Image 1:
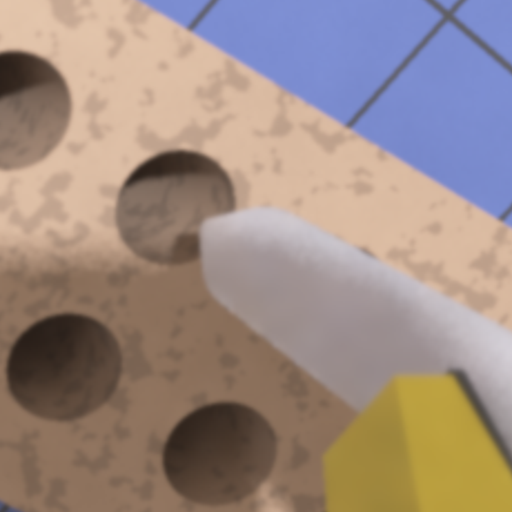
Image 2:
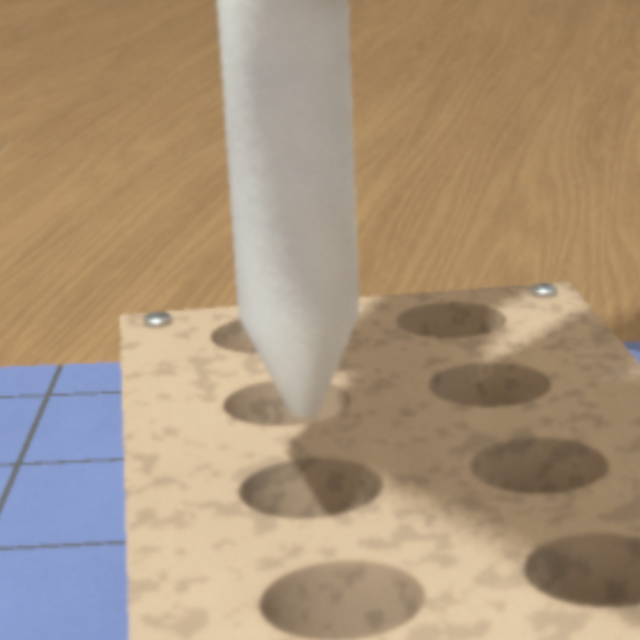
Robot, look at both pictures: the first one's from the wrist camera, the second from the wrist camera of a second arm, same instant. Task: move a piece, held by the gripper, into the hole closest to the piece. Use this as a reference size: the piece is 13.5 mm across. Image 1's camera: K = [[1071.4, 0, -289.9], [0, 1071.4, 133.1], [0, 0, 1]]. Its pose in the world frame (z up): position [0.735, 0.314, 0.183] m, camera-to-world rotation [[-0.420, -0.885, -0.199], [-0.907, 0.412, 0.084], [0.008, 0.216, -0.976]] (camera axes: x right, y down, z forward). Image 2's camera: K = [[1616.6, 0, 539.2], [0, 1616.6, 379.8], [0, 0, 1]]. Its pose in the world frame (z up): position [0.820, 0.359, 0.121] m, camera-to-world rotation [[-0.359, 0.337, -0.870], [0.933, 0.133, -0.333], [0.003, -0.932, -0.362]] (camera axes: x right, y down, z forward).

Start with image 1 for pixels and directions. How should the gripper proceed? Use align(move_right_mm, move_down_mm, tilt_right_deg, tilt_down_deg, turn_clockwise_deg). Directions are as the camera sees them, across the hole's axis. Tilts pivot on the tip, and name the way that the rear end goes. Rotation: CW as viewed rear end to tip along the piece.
align(-0.9, -0.3, 0, 0, 0)
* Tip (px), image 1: (212,230)
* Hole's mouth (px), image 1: (175,208)
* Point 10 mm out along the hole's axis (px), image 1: (208,230)
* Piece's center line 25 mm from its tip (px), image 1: (319,300)
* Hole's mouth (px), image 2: (311,487)
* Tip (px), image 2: (304,411)
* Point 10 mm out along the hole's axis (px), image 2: (307,408)
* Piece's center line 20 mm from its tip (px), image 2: (295,245)
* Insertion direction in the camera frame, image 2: [0.00, 0.93, 0.36]
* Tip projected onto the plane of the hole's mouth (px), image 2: (308,484)
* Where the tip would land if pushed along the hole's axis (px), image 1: (181,209)
